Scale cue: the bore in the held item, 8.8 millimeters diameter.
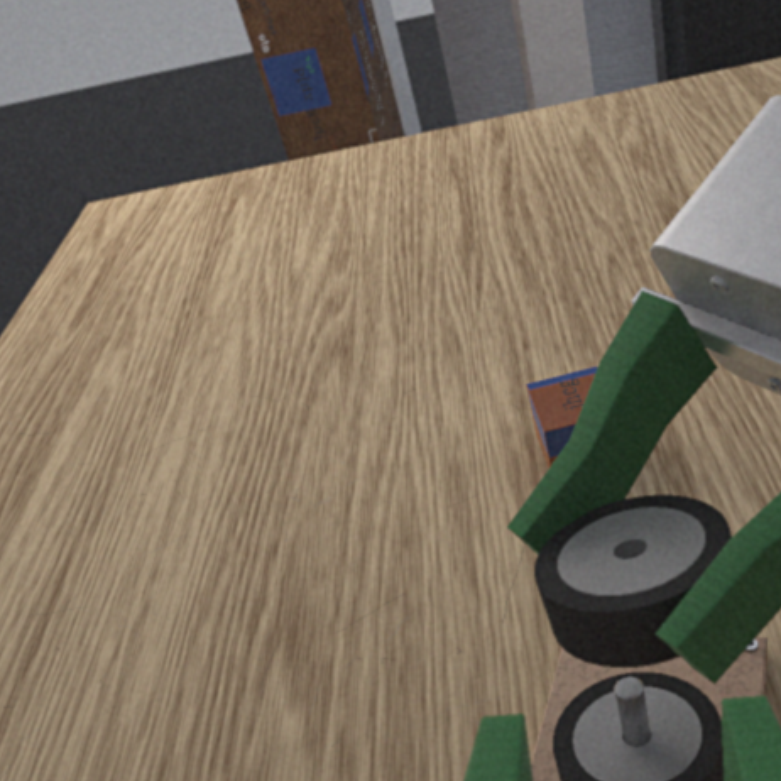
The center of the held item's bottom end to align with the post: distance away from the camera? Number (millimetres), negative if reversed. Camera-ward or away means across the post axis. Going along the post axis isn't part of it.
-0.9
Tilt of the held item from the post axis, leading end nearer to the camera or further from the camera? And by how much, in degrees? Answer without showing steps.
7° nearer
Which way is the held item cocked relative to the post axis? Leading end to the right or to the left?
right
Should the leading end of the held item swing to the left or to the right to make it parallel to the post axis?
left
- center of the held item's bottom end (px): (645, 605)
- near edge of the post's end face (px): (630, 696)
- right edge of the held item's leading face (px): (740, 584)
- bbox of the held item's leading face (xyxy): [552, 549, 741, 670]
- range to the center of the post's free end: 28.5 cm
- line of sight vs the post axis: 42°
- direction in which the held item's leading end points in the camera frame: [0.26, 0.80, 0.54]
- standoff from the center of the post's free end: 29.2 mm
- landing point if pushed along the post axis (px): (655, 680)
